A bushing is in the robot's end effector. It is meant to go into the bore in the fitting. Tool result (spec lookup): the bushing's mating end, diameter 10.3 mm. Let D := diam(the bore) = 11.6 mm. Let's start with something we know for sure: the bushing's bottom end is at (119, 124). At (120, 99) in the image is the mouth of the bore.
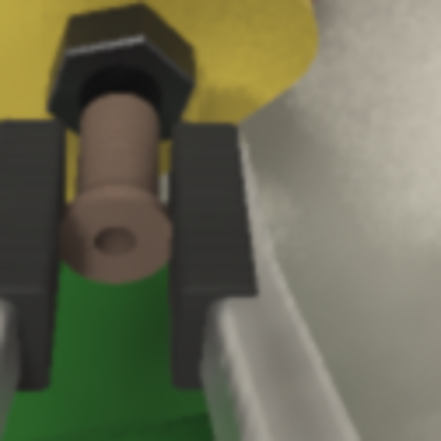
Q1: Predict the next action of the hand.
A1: It's lined up and straight, so push it straight in.
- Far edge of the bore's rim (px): (119, 131)
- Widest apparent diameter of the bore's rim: 84 px
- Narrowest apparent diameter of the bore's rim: 66 px
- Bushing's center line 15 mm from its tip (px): (116, 203)
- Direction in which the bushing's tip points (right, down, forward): [-0.09, -0.55, 0.83]
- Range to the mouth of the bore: 14.4 cm
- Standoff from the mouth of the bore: 5.5 mm
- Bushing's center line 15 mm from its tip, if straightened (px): (117, 203)
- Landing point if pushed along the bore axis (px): (120, 99)
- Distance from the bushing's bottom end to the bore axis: 0.0 mm
